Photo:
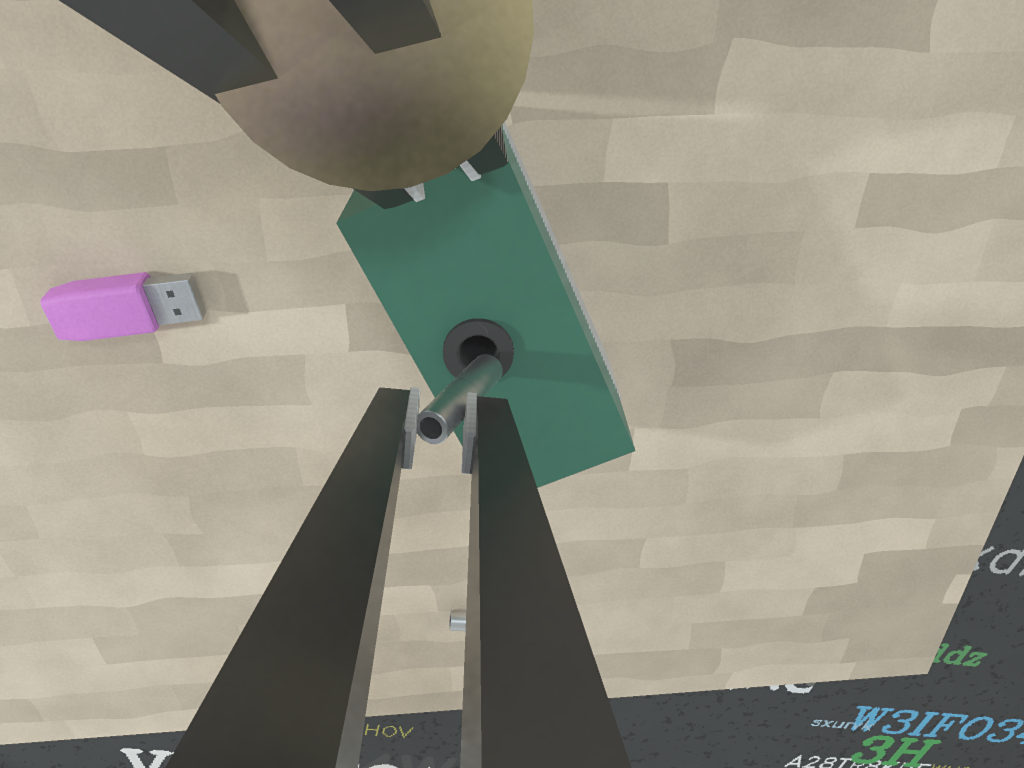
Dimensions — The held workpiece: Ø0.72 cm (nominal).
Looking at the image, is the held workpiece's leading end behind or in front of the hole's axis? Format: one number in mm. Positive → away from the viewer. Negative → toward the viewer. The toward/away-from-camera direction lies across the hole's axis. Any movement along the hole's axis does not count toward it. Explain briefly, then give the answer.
Leading end at [487, 369], hole at [478, 354]
Gap along the axis ≈ 2.6 mm
Pushed straight in, it lands at [487, 363]
Its miss has a component of 9.7 px away from the viewer
Scale that way ≈ 3.96 px/mm
Offset = 9.7 / 3.96 = 2.4 mm
Final answer: 2.4

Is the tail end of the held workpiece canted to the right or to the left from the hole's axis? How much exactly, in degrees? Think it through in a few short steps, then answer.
Leading end at [487, 369]
30 mm back along its center line: [432, 426]
If it were straight, that would be at [488, 441]
The difference has a component of 56.1 px to the left
At about 5.24 px/mm, that's 56.1 / 5.24 = 10.7 mm
Its tail end leans asin(10.7 / 30) = 21° that way, so its leading end points to the right
Final answer: 21 deg left

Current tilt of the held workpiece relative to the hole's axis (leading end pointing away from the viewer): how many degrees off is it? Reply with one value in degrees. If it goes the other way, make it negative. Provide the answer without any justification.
4

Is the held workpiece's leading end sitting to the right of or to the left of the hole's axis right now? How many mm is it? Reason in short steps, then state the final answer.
Leading end at [487, 369], hole at [478, 354]
Gap along the axis ≈ 2.6 mm
Pushed straight in, it lands at [487, 363]
Its miss has a component of 9.3 px to the right
Scale that way ≈ 4.44 px/mm
Offset = 9.3 / 4.44 = 2.1 mm
Final answer: 2.1 mm right
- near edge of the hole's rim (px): [478, 336]
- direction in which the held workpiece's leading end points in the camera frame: [0.32, -0.39, 0.86]
